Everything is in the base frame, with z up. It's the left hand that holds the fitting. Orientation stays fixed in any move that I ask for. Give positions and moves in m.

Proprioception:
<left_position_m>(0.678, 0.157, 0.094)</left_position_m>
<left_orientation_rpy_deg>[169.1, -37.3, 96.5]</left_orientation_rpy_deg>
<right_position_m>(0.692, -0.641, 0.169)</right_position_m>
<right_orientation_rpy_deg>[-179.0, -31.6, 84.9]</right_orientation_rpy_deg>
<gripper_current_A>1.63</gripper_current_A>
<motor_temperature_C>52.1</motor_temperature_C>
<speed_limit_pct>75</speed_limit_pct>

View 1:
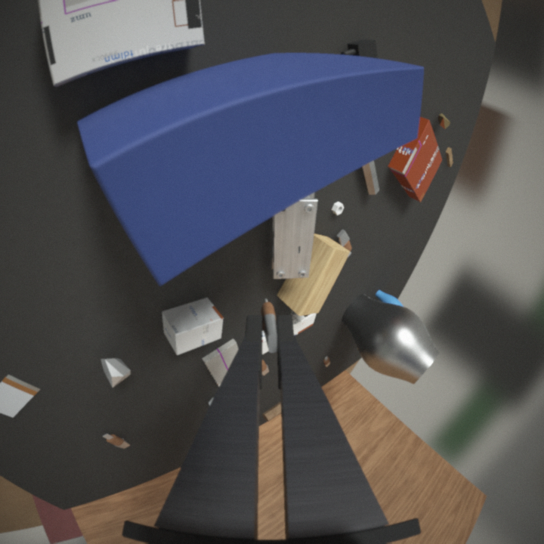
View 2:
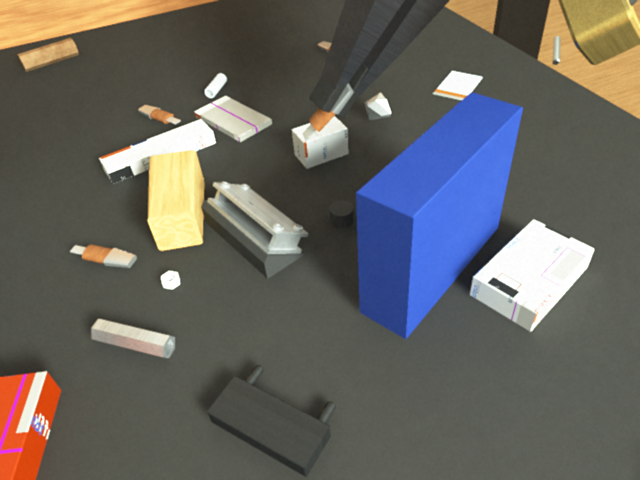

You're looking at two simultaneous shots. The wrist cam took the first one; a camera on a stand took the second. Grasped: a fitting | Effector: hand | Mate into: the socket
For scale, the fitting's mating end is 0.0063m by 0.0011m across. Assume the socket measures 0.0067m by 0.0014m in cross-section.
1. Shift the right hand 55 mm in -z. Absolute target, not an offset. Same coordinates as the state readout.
(0.692, -0.641, 0.114)
